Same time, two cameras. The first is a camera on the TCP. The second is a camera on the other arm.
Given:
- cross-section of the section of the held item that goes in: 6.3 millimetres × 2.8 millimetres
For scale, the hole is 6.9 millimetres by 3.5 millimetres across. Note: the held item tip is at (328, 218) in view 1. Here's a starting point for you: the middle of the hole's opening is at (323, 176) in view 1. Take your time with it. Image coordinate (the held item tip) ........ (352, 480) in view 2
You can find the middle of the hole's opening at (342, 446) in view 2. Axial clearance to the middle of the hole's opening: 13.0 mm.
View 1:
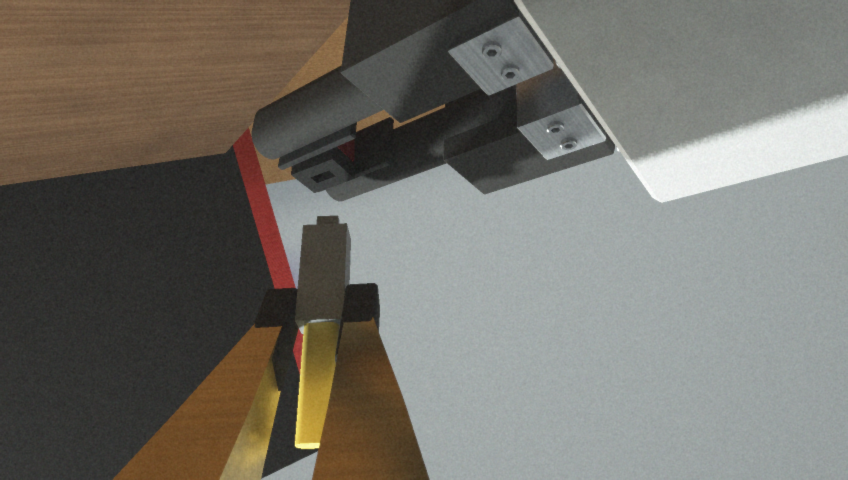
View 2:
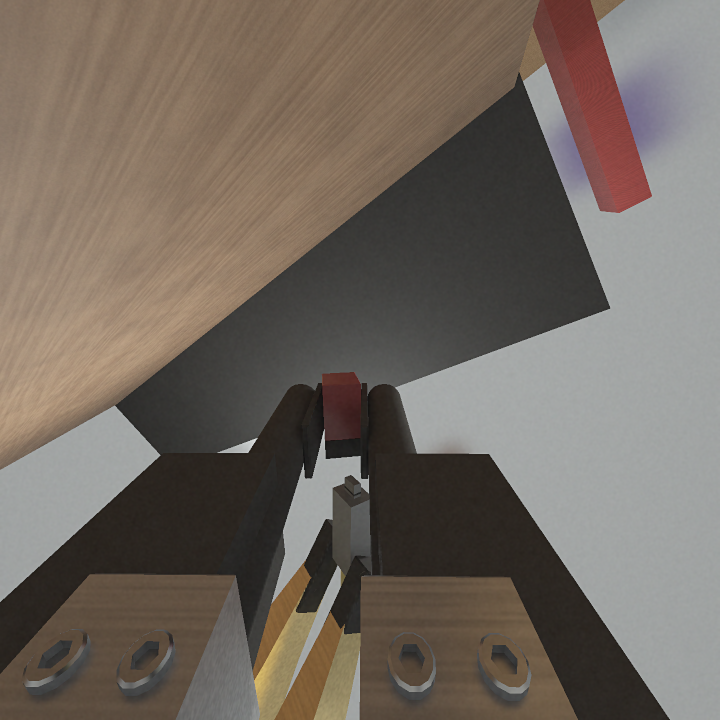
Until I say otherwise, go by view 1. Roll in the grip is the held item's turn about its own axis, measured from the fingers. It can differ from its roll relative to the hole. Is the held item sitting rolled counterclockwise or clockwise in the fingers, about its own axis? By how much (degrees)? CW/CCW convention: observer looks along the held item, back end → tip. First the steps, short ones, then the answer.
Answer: Across its tip, its midline runs from (317, 218) to (339, 217)
Square in the fingers, that would run from (317, 218) to (339, 217)
So it's rolled about 0°
Answer: 0°
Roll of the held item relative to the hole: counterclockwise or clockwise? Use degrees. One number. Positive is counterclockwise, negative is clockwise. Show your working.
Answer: Across its tip, its midline runs from (317, 218) to (339, 217)
Matched to the hole, that would run from (319, 221) to (337, 215)
So it's rolled about 26° clockwise
Answer: -26
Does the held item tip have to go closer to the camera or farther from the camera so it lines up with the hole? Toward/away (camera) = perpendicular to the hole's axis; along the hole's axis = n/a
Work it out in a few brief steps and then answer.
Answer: View 1: tip at (328, 218), hole at (323, 176)
View 2: tip at (352, 480), hole at (342, 446)
Let g be the gap along the axis, d the offset away from view 1's camera, and s the offset to the right in view 1
s ≈ 2.0 mm
In view 1 it looks 12.1 mm out along the axis: 0.82 g + 0.58 d = 12.1
In view 2 it looks 11.5 mm out along the axis: 0.89 g - 0.3 d + 0.35 s = 11.5
Solving: g = 13.0 mm, d = 2.5 mm
Answer: Closer
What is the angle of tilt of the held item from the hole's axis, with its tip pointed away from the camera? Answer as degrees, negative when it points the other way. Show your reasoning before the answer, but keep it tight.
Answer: Tip at (328, 218)
50 mm back along its center line: (318, 385)
If it were straight, that would be at (323, 386)
The difference has a component of 1.6 px closer to the camera
At about 1.07 px/mm, that's 1.6 / 1.07 = 1.5 mm
Its back end leans asin(1.5 / 50) = 2° that way, so its tip points farther from the camera
Answer: 2
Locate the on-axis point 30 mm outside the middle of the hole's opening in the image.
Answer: (319, 265)
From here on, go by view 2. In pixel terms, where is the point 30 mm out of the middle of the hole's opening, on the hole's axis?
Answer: (344, 523)
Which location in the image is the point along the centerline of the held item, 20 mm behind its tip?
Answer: (351, 530)
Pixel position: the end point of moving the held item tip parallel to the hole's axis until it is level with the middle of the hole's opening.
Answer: (351, 445)
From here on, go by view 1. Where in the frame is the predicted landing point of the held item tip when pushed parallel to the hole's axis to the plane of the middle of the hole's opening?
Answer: (329, 181)
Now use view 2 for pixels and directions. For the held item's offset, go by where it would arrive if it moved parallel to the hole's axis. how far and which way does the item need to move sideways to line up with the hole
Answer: 3.2 mm left
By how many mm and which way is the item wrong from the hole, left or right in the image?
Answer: 3.2 mm right
